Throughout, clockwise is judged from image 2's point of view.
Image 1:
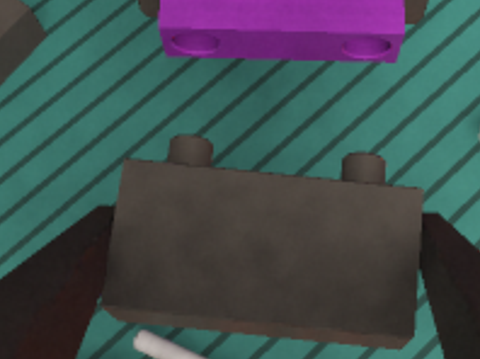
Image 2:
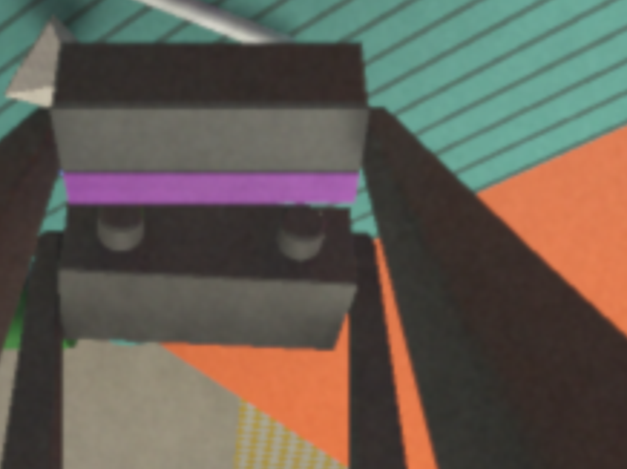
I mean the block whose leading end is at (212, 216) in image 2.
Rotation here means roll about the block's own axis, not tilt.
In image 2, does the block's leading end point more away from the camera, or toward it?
Toward
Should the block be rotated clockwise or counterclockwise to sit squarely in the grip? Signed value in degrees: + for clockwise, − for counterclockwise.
0
